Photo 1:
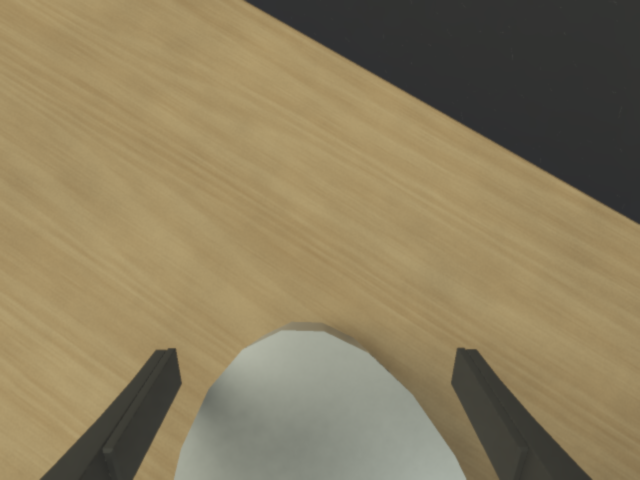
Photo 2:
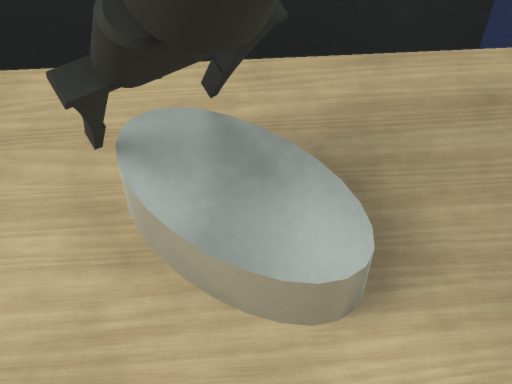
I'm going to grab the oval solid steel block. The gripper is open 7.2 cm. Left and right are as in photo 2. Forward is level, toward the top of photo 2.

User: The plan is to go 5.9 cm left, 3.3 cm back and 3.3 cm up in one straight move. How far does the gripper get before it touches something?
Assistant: All the way
